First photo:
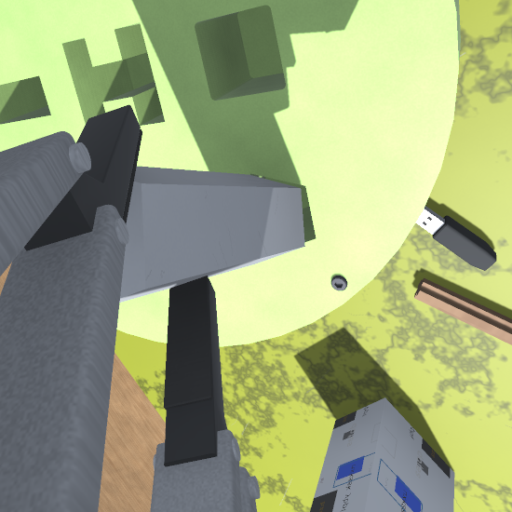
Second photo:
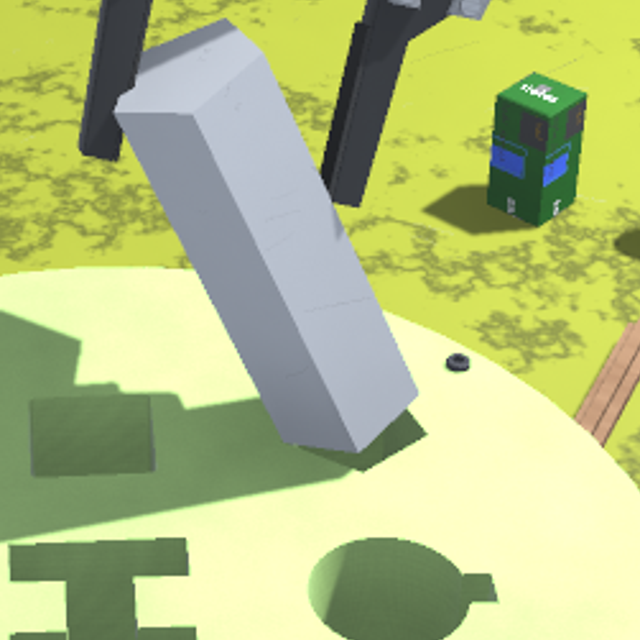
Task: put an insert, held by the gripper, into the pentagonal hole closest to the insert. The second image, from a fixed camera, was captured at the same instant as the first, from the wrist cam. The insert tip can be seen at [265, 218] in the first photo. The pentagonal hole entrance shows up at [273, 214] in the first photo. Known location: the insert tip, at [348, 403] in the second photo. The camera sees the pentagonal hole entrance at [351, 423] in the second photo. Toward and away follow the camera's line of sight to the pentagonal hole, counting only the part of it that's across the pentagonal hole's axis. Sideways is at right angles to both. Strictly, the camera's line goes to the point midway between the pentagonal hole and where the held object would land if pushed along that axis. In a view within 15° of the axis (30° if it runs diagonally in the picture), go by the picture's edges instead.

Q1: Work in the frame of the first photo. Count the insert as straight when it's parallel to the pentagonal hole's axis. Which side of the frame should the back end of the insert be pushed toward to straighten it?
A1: Right
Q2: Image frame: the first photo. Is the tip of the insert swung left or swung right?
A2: It's swung right.
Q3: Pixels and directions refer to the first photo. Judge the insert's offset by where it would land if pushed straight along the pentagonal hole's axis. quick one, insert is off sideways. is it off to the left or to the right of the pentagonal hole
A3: to the left
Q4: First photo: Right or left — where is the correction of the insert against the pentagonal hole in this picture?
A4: Right
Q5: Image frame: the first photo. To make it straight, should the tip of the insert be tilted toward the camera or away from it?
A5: The tip should be tilted 15.8° toward the camera.
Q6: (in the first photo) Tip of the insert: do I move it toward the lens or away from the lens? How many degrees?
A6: Toward the lens, 15.8°
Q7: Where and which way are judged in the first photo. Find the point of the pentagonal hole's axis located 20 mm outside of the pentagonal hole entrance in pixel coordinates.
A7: [257, 235]
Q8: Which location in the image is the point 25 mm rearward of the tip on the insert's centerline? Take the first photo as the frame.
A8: [239, 221]
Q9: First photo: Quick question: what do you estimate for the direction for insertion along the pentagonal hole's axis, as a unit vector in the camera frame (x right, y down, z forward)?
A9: [0.45, -0.31, 0.84]
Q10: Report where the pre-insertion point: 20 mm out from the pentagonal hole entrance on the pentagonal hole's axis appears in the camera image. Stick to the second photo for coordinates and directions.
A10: [354, 360]
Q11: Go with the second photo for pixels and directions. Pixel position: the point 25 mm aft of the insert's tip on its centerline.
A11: [313, 332]
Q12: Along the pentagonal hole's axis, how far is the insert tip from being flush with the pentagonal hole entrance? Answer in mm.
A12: 7.1 mm
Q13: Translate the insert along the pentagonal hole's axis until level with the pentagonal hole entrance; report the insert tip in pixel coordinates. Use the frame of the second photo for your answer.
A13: [347, 425]
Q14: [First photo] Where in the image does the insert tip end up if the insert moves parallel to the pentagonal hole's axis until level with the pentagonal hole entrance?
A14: [270, 211]
